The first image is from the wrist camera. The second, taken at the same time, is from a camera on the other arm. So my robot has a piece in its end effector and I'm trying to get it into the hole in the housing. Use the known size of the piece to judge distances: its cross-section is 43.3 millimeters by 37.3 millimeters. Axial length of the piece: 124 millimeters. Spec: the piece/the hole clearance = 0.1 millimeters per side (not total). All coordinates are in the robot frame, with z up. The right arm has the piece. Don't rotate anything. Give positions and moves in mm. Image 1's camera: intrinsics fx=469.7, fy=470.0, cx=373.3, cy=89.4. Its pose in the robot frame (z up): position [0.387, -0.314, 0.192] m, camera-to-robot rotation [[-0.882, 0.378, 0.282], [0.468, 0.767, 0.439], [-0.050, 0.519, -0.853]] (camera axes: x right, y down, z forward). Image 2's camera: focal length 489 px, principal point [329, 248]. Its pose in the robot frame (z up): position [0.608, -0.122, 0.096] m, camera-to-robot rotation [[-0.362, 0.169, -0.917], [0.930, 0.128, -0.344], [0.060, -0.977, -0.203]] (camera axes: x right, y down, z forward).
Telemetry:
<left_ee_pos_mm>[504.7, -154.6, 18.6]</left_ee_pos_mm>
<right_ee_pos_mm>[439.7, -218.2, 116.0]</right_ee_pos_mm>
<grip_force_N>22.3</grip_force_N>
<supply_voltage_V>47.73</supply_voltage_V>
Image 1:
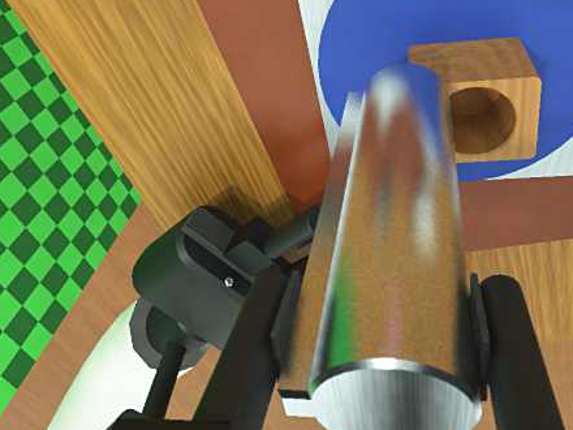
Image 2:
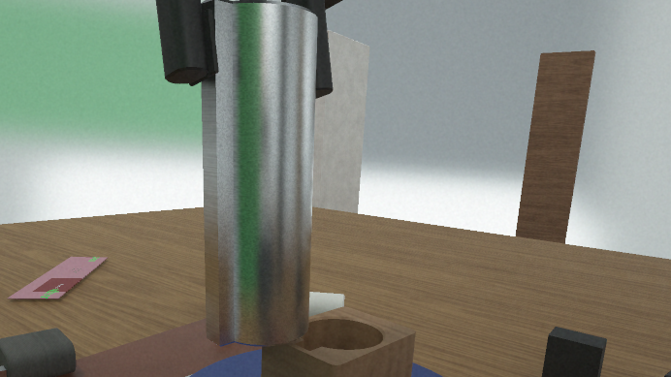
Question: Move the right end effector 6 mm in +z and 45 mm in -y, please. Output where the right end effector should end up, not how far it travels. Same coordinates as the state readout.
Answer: [439.7, -263.2, 122.0]
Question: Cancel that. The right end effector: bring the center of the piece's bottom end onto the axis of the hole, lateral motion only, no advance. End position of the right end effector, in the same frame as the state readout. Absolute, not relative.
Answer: [418.4, -191.2, 116.0]
